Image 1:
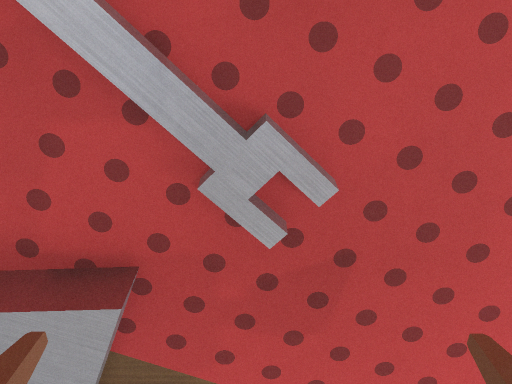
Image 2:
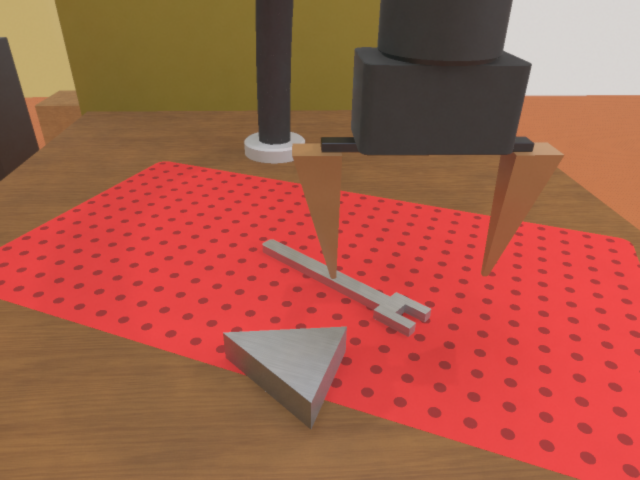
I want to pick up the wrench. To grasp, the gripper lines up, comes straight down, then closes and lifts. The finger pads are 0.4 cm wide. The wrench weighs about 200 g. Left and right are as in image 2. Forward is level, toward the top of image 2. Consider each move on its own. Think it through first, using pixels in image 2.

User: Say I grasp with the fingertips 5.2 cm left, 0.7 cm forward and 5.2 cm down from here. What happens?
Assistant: Open fingertips: [268, 326] and [402, 323]
Their height above the table: 0.3 cm
Way in: a finger hits the wrench at [403, 319].
Answer: A finger hits the wrench on the way in.

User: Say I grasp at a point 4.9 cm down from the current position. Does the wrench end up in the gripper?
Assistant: Open fingertips: [334, 329] and [470, 326]
Their height above the table: 0.6 cm
Way in: clear.
The fingers overlap it by 0.3 cm from their tips.
They meet a corner or a slope.
That's too steep for friction to hold.
Answer: No

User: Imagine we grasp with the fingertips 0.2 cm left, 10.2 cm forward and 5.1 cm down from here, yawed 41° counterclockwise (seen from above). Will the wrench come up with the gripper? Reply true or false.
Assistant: Open fingertips: [346, 281] and [418, 240]
Their height above the table: 0.4 cm
Way in: a finger hits the wrench at [348, 277].
Answer: false

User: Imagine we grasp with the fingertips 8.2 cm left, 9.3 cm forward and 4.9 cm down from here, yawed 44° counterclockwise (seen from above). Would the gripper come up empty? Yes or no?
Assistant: Open fingertips: [258, 286] and [338, 241]
Their height above the table: 0.6 cm
Way in: clear.
The fingers overlap it by 0.3 cm from their tips.
Width at the pads: 1.4 cm
Once gripped, the pads press on it head-on.
Weight: about 200 g
Center of mass: [341, 283], 4.8 cm horizontally from the middle of where it's gripped
The pads can hold that.
Answer: No

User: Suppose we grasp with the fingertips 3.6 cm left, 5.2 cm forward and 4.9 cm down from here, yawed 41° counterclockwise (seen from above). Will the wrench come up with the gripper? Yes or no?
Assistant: Open fingertips: [307, 314] and [391, 265]
Their height above the table: 0.6 cm
Way in: clear.
The fingers overlap it by 0.3 cm from their tips.
Width at the pads: 1.4 cm
Once gripped, the pads press on it about 5° from head-on.
Weight: about 200 g
Center of mass: [341, 283], 1.3 cm horizontally from the middle of where it's gripped
The pads can hold that.
Answer: Yes
